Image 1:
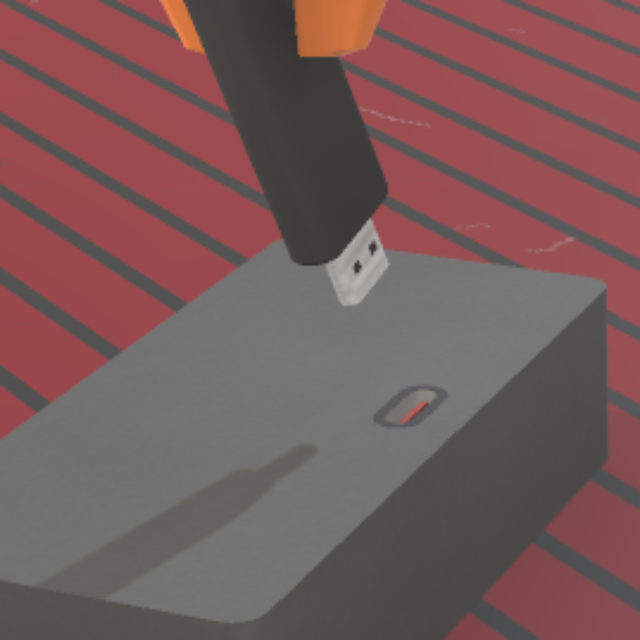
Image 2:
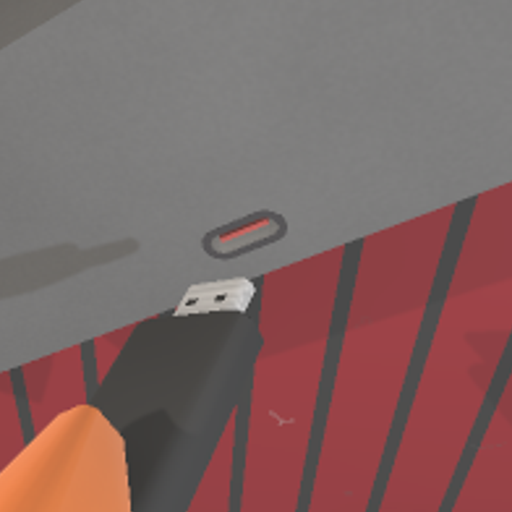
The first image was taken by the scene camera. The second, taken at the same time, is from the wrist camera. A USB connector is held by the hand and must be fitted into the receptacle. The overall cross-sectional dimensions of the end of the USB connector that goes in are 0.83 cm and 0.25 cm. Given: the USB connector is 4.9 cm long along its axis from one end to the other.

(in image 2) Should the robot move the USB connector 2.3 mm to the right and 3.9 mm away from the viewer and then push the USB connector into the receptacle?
No. Swing the USB connector's tail end 18 deg to the right and 3 deg away from the viewer, pivoting on its leading end. Roll it 3 deg anticlockwise, as seen from its tail end. Then make that move, and guide it straight in.

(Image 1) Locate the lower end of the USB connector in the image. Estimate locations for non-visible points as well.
(365, 285)

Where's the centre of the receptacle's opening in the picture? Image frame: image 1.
(410, 406)

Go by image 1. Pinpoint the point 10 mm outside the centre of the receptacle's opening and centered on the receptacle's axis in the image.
(406, 317)

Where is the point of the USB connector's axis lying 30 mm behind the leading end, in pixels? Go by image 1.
(260, 22)

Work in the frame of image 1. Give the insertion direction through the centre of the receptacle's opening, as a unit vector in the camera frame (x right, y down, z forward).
[0.00, 0.86, 0.51]

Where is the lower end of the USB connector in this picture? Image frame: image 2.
(221, 288)

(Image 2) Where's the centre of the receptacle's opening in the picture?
(243, 235)

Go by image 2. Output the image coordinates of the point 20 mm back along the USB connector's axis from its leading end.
(148, 426)

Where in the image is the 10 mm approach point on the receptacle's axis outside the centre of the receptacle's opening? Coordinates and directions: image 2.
(241, 295)

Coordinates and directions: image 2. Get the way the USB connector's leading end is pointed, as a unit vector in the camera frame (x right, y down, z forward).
[0.42, -0.62, 0.67]

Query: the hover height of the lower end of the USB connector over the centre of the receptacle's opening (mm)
12.8 mm

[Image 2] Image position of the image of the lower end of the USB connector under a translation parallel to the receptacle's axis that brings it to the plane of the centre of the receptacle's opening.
(226, 210)

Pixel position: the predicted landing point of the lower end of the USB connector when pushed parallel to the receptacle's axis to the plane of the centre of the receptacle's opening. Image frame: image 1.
(372, 399)

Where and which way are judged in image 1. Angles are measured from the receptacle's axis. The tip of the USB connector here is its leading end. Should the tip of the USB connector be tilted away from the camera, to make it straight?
No
